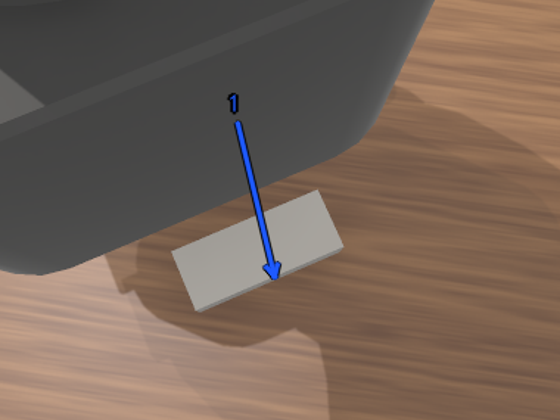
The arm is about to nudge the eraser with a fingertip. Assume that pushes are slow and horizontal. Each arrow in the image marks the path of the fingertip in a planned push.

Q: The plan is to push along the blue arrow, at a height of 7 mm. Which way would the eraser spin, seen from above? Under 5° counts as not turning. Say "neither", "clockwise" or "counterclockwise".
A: clockwise
